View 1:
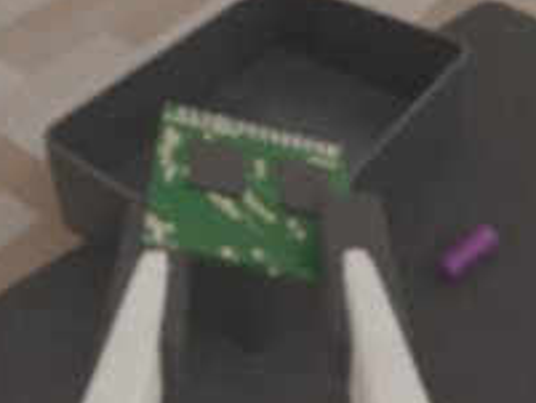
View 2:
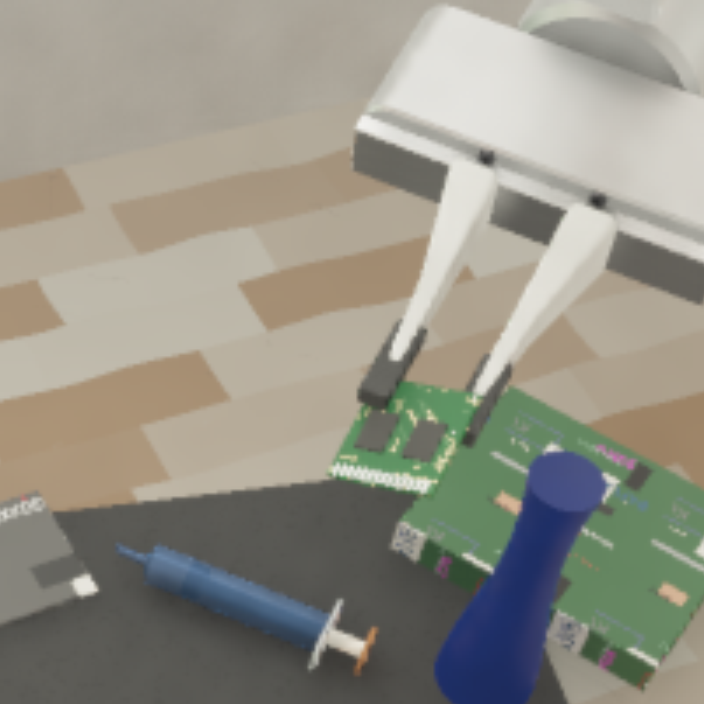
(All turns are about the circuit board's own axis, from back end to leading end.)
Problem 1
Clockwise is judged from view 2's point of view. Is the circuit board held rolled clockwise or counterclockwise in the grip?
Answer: counterclockwise
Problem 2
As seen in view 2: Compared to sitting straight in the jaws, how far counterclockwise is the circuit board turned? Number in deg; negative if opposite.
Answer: +17.2
